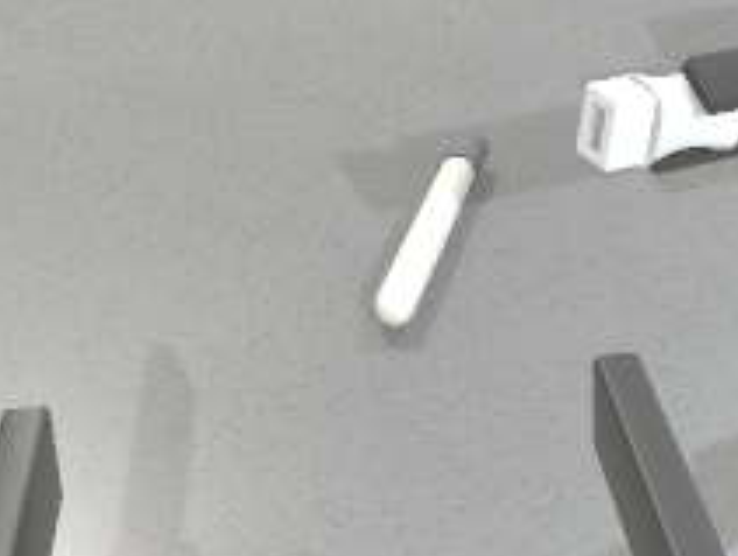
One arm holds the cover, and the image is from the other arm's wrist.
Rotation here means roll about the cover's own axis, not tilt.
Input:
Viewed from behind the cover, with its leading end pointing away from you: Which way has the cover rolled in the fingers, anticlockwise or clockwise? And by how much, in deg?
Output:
30° clockwise
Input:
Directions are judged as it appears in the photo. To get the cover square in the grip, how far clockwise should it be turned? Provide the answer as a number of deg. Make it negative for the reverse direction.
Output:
30
